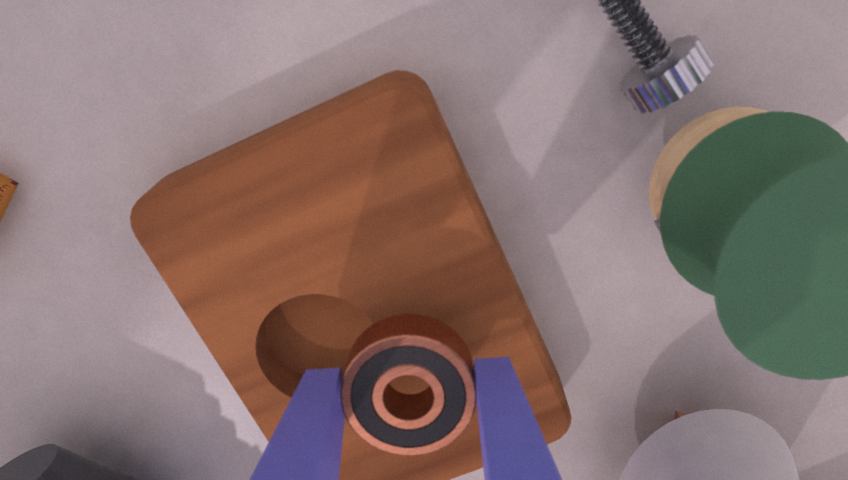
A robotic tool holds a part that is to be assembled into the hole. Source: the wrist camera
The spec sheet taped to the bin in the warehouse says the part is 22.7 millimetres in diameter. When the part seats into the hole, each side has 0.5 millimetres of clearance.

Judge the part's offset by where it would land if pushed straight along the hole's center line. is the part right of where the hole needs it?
yes
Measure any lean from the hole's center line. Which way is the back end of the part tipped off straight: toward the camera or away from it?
The back end is tipped toward the camera.
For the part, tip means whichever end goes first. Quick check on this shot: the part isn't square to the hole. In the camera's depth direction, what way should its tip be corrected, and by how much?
Toward the camera, 4°
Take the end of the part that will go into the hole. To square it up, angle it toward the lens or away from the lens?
Toward the lens
